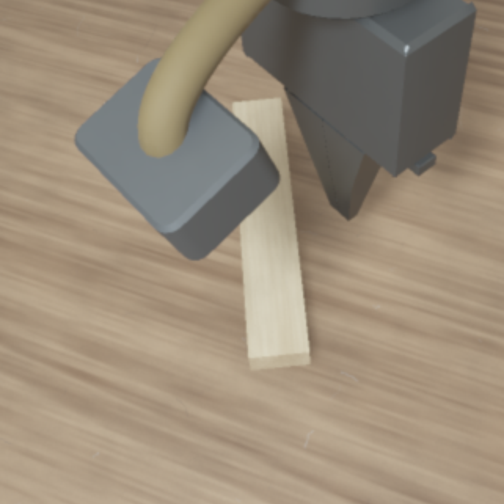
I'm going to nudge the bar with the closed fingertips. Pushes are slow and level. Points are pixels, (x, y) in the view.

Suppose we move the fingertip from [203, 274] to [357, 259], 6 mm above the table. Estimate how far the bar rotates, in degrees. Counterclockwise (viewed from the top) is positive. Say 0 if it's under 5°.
39
